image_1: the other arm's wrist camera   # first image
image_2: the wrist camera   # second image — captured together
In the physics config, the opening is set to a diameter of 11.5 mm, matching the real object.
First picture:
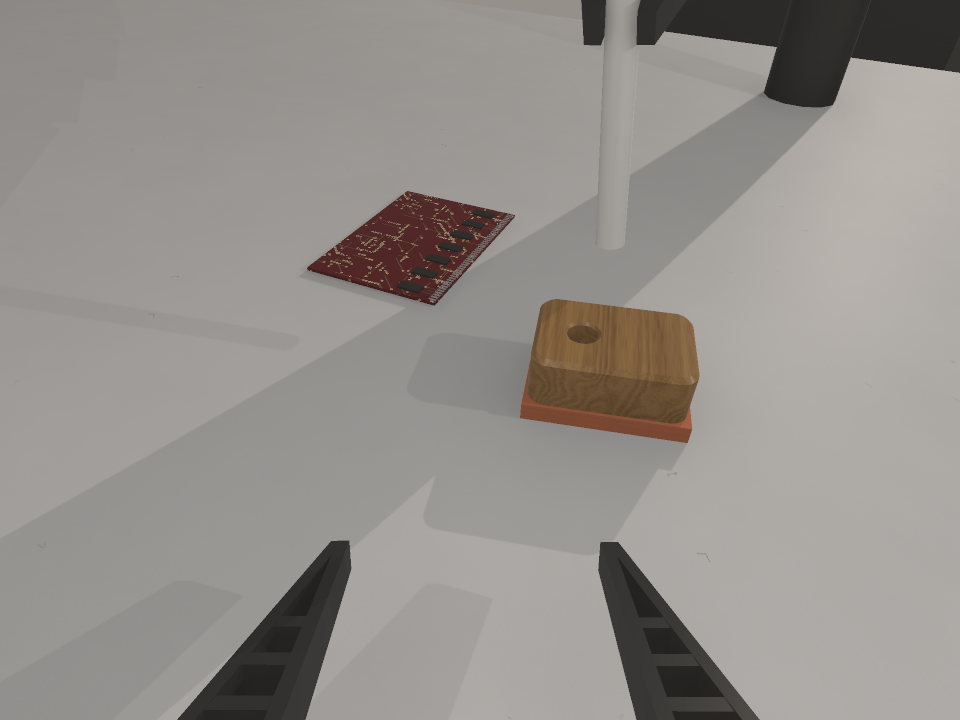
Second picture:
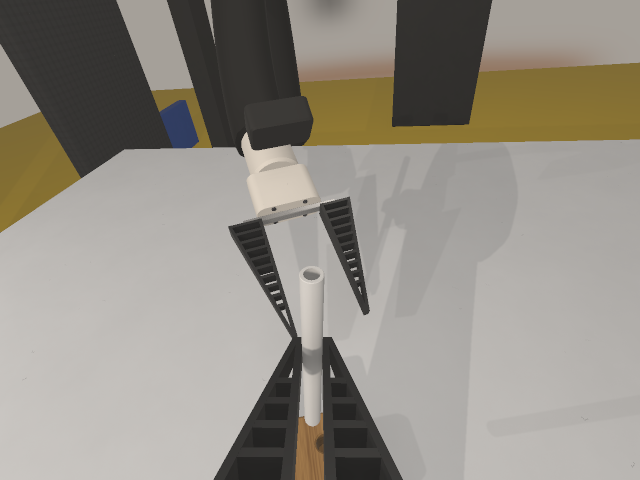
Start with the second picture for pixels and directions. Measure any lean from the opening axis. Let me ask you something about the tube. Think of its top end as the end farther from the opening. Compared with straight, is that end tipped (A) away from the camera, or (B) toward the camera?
B
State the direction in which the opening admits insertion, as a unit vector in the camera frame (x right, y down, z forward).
[0.09, 0.78, 0.62]
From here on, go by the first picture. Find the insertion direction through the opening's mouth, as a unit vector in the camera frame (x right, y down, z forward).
[-0.03, 0.77, 0.64]
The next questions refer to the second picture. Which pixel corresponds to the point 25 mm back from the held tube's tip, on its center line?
(312, 397)
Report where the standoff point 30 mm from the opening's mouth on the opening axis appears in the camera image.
(320, 422)
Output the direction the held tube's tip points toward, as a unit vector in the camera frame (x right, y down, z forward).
[-0.01, 0.78, 0.62]
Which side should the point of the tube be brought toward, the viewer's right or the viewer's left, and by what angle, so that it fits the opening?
The viewer's right, 6°
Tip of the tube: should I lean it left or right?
Right.
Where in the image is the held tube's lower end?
(312, 417)
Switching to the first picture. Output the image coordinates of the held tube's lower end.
(610, 243)
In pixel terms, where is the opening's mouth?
(583, 332)
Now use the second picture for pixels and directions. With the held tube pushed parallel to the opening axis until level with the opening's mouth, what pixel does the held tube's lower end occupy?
(318, 443)
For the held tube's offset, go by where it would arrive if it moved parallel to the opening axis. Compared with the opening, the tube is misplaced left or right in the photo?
Left
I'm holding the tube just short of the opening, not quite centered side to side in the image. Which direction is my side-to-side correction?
Rightward.
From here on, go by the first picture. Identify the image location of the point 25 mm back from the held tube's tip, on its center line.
(614, 167)
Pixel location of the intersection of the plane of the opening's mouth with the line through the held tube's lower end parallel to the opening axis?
(594, 334)
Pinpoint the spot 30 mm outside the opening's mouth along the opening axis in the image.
(594, 260)
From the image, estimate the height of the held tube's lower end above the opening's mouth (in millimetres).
37 mm
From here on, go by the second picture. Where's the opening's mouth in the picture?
(324, 442)
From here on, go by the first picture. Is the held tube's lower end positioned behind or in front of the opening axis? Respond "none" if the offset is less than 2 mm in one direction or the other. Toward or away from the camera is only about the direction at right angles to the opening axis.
none
